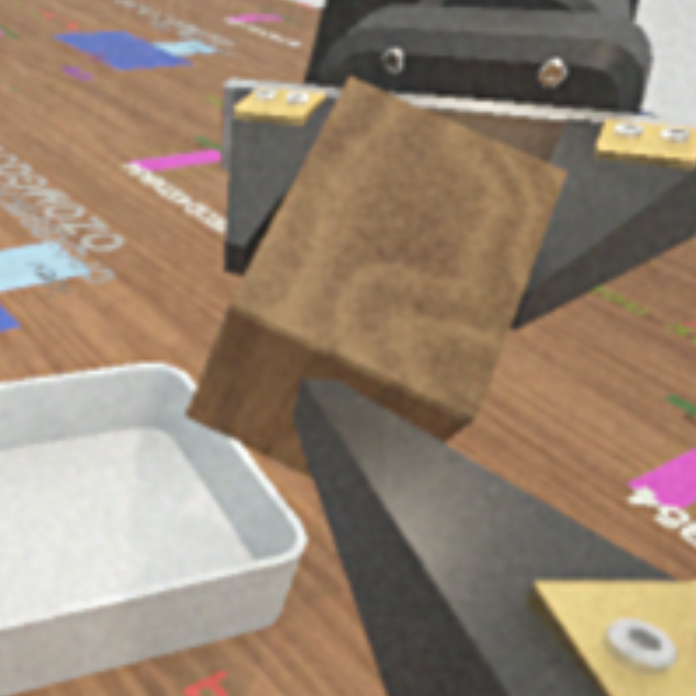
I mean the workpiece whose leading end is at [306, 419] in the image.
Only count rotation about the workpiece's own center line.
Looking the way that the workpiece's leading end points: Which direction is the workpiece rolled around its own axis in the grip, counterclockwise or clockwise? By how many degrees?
Counterclockwise, 20.5 deg
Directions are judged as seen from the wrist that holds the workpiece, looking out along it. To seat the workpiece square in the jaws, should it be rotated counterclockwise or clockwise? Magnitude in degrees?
Clockwise, 20.5 deg
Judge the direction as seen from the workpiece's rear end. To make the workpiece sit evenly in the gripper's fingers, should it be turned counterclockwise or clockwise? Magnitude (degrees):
Clockwise, 20.5 deg
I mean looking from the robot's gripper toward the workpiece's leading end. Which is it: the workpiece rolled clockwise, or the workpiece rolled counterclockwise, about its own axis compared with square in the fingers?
Counterclockwise
